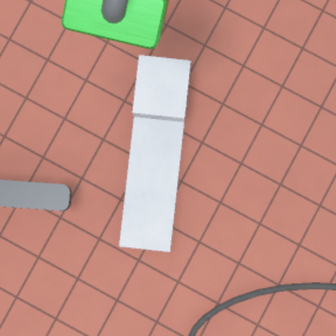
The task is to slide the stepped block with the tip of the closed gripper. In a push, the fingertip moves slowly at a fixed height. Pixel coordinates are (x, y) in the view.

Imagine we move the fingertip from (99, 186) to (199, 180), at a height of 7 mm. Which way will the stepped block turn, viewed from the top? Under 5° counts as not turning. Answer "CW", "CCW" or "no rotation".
CCW
